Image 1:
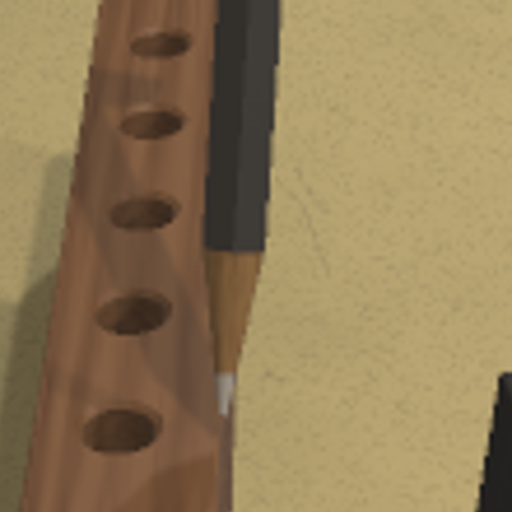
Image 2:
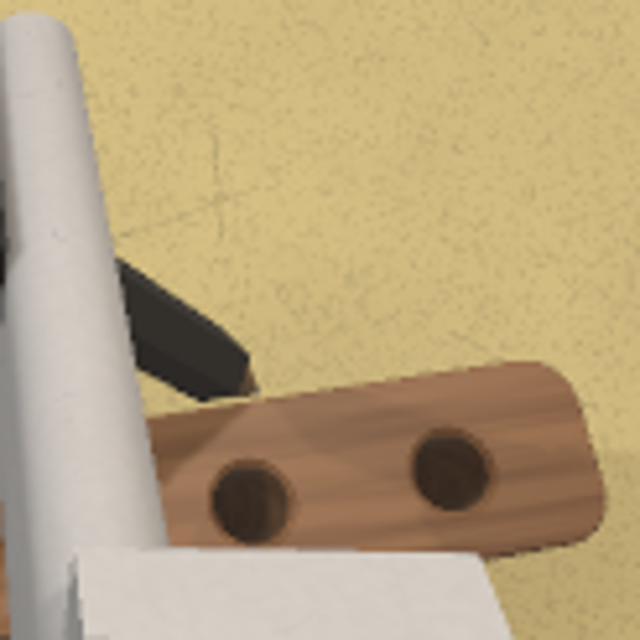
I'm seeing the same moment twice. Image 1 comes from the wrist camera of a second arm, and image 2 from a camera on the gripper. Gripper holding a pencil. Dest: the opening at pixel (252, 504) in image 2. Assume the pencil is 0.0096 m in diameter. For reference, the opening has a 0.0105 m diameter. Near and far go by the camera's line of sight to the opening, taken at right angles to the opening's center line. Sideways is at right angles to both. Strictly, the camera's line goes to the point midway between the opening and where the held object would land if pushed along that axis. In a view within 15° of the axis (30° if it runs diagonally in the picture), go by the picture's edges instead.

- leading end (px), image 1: [222, 414]
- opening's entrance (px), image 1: [118, 426]
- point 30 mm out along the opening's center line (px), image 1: [109, 241]
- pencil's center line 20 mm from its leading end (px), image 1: [232, 266]
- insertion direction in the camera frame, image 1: [0.07, 0.78, 0.62]
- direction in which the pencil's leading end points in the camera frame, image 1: [-0.04, 0.98, 0.22]
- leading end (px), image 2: [256, 391]
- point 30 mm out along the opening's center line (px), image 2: [309, 478]
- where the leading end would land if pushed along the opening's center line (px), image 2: [249, 396]
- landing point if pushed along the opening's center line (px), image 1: [223, 440]
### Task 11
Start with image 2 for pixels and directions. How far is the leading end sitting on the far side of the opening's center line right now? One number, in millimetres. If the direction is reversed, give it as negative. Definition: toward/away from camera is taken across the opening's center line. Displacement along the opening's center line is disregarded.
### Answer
7.8
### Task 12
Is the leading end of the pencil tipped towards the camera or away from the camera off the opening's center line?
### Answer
away
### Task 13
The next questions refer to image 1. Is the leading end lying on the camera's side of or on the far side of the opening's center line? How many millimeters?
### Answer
3.7 mm to the camera's side
